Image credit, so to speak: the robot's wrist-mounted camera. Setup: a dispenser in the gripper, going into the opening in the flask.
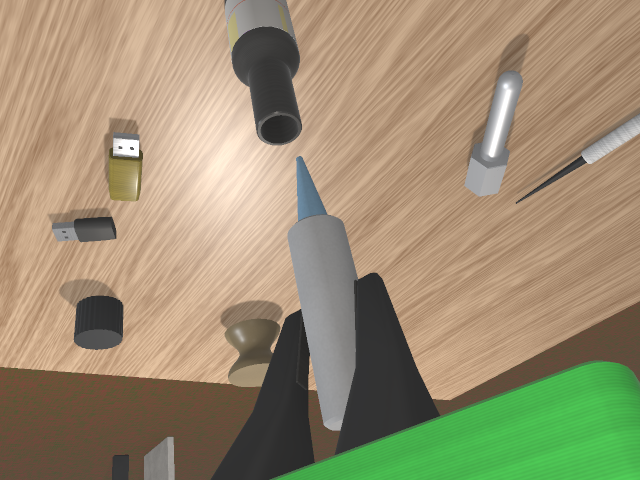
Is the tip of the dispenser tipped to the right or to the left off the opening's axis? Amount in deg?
Left, 1°

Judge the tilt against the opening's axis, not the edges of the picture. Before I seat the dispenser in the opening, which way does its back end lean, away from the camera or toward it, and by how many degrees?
Away from the camera, by 4 degrees.

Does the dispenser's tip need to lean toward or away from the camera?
It needs to lean away from the camera.

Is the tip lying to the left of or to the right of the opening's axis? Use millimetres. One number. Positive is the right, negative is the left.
4

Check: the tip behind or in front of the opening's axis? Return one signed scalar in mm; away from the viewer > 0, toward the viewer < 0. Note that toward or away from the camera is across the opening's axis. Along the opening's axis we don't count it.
0

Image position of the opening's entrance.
(279, 129)

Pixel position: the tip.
(299, 158)

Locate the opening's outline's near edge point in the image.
(276, 115)

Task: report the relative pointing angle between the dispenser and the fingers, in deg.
24°

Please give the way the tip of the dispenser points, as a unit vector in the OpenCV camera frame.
[-0.19, -0.84, 0.50]

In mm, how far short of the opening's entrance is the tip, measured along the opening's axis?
14 mm

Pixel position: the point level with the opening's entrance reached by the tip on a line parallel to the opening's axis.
(292, 127)

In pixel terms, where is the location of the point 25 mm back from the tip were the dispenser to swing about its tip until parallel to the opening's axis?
(312, 219)
